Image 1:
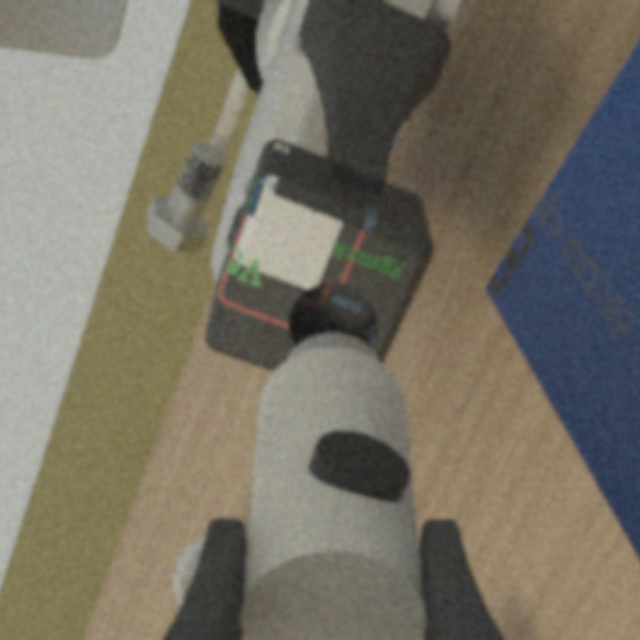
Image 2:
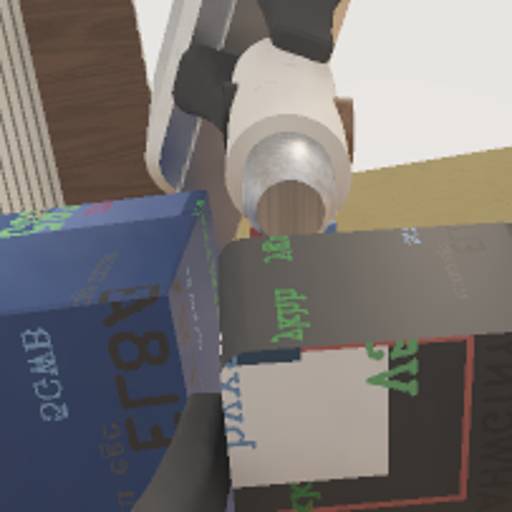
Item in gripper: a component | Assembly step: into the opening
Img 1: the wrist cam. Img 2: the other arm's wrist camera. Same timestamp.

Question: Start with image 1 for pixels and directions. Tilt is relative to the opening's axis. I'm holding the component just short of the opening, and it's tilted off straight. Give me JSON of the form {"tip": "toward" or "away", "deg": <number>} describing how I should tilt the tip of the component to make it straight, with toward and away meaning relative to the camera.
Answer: {"tip": "away", "deg": 2}

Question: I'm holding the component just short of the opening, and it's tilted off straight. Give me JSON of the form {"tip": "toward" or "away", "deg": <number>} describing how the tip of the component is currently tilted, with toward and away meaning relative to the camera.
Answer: {"tip": "toward", "deg": 2}

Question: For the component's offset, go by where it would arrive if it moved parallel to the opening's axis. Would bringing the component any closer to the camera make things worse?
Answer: Yes

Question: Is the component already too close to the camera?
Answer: Yes
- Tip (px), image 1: [332, 364]
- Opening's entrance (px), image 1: [332, 324]
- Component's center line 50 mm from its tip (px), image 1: [333, 599]
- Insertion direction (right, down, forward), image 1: [-0.01, -0.60, 0.80]
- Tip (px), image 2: [290, 212]
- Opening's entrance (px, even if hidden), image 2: [398, 377]
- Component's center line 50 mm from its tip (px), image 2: [283, 94]
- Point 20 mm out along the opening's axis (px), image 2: [377, 293]
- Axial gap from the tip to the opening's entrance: 37.7 mm
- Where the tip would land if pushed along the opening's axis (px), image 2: [311, 354]
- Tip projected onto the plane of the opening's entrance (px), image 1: [332, 264]

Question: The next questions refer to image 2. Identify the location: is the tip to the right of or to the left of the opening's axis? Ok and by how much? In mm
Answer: Left, 9.3 mm
